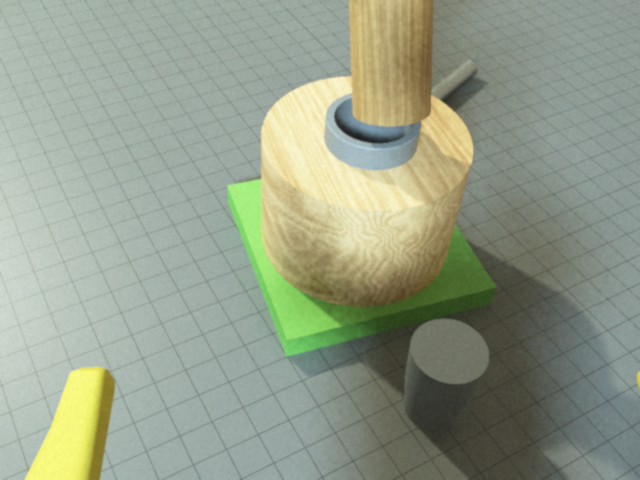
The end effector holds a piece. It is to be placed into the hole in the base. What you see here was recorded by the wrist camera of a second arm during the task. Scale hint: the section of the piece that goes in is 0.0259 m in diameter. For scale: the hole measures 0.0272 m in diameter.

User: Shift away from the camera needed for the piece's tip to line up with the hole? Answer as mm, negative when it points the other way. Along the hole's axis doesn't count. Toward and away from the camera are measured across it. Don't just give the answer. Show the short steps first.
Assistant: Tip at x=391, y=111, hole at x=373, y=118
Gap along the axis ≈ 7.0 mm
Pushed straight in, it lands at x=388, y=128
Its miss has a component of 7.9 px closer to the camera
Scale that way ≈ 1.77 px/mm
Offset = 7.9 / 1.77 = 4.5 mm
So: 4.5

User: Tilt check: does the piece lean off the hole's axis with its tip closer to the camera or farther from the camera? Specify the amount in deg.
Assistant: closer, 15°

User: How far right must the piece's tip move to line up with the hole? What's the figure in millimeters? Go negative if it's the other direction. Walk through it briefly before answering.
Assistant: Tip at x=391, y=111, hole at x=373, y=118
Gap along the axis ≈ 7.0 mm
Pushed straight in, it lands at x=388, y=128
Its miss has a component of 16.7 px right
Scale that way ≈ 2.93 px/mm
Offset = 16.7 / 2.93 = 5.7 mm
So: -5.7

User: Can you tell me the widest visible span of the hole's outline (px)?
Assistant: 79 px

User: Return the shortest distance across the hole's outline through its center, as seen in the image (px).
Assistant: 47 px

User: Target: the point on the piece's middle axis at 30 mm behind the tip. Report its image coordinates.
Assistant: x=391, y=20

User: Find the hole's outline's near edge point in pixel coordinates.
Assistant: x=369, y=142

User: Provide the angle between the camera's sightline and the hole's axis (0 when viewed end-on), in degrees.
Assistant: 54°

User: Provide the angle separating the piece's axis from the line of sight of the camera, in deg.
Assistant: 69°

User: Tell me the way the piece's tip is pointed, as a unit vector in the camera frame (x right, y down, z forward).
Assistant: [0.05, 0.86, 0.51]

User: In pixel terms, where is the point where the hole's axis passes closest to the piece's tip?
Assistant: x=375, y=101

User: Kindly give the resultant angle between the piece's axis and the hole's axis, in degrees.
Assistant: 17°
